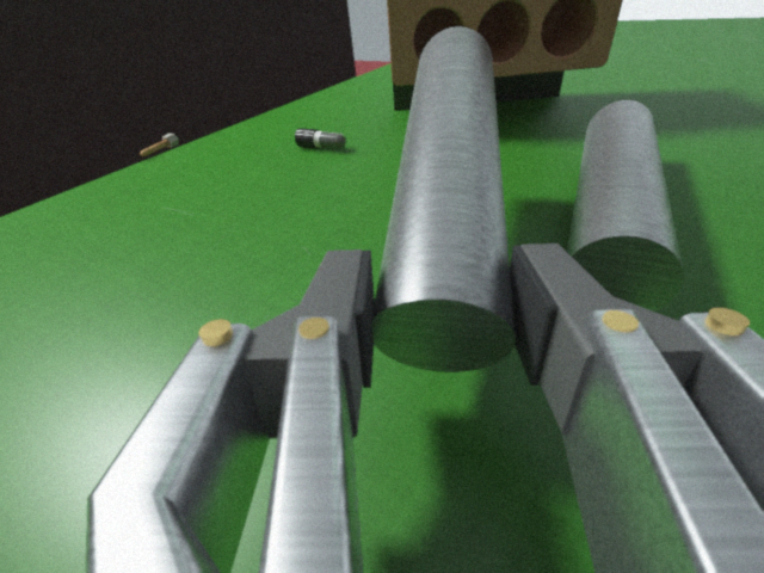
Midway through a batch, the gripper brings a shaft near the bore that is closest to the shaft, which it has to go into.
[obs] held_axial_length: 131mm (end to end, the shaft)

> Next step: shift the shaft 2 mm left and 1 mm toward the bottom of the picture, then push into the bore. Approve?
No. That move goes the wrong way. Tilt the shaft's rear end 7° right and 12° toward the top of the picture, pivoting on its tip. Shift the shaft 2 mm right and 1 mm toward the bottom of the picture. Then push it straight in.
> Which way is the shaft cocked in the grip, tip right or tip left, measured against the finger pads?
right
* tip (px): (454, 68)
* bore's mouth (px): (439, 39)
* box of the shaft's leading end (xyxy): [418, 27, 492, 104]
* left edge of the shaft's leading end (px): (418, 66)
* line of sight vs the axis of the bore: 10°
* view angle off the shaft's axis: 23°
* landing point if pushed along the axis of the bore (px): (435, 38)
